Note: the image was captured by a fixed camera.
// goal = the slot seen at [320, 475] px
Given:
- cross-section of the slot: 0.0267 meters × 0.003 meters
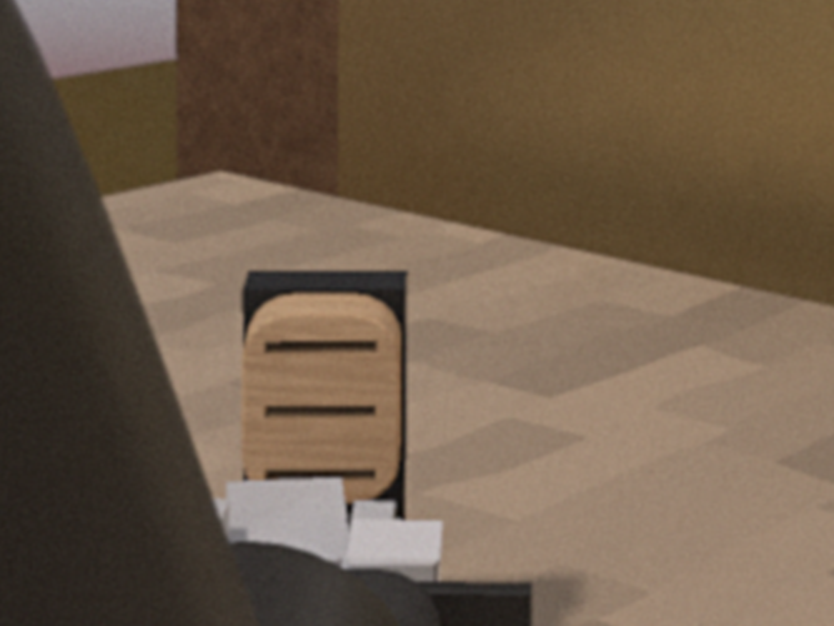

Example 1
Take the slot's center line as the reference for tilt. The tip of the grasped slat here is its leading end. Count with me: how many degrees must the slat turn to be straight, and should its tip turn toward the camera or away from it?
6 degrees, away from the camera.
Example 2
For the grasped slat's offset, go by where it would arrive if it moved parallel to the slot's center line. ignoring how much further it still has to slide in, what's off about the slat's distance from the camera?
it's too close
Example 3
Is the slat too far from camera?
No
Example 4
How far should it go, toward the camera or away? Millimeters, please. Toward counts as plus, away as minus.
-4.9 mm
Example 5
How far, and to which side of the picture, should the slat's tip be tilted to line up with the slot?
7° to the right
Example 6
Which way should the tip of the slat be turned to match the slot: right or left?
Right
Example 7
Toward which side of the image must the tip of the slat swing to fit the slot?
Right
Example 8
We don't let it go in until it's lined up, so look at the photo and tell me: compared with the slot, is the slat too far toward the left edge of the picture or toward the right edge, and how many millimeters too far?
Toward the left edge, 8.0 mm
